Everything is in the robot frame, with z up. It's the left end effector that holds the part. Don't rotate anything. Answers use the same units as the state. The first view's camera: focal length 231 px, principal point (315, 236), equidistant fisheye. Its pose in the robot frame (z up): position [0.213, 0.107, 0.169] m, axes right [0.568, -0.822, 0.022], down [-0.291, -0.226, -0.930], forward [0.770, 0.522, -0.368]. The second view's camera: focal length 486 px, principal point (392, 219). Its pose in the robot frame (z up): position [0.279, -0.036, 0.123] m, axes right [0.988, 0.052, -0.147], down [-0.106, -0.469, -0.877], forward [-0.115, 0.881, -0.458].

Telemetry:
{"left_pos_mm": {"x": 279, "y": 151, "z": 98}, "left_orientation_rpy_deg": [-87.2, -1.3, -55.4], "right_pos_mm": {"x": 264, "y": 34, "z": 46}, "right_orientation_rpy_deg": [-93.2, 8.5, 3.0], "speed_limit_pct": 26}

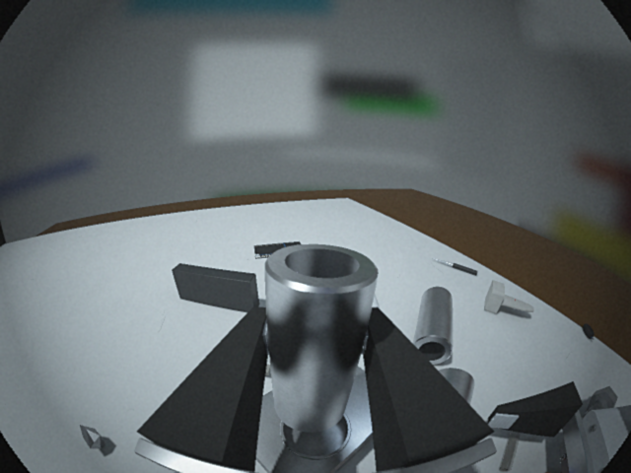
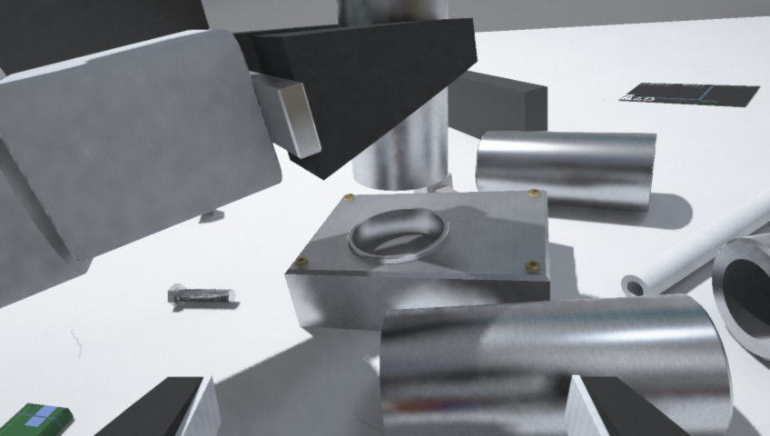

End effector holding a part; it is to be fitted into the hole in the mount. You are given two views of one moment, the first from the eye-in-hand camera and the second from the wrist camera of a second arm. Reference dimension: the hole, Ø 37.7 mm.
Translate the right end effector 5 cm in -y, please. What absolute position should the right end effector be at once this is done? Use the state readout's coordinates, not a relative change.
{"x": 264, "y": -16, "z": 46}
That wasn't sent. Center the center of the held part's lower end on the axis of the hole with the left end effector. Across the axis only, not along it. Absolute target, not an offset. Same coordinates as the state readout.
{"x": 275, "y": 144, "z": 98}
